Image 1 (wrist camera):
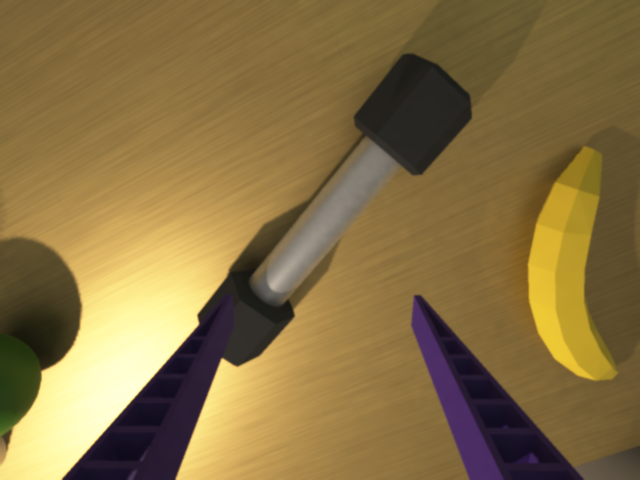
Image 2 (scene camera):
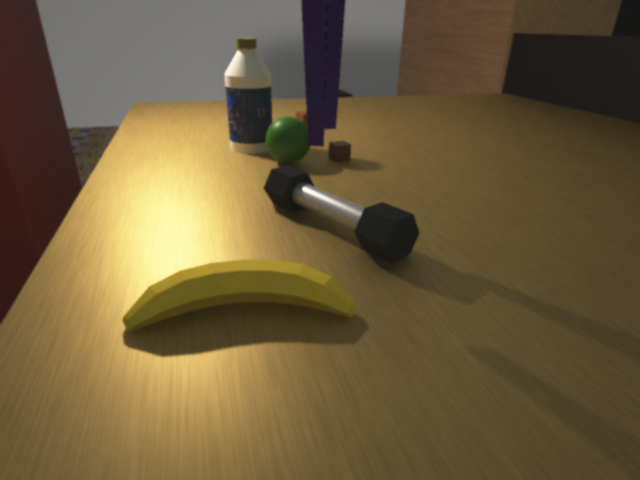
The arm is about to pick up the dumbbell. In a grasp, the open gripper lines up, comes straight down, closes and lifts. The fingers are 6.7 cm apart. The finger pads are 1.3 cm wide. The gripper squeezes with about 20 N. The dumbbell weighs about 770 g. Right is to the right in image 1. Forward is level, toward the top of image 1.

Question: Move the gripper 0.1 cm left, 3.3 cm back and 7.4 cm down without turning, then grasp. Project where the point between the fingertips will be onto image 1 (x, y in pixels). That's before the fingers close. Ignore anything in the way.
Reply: [321, 295]

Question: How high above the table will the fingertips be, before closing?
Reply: 1.5 cm

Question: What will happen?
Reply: A finger hits the dumbbell on the way in.

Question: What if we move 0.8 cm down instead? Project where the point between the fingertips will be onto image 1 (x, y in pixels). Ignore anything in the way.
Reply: [322, 299]
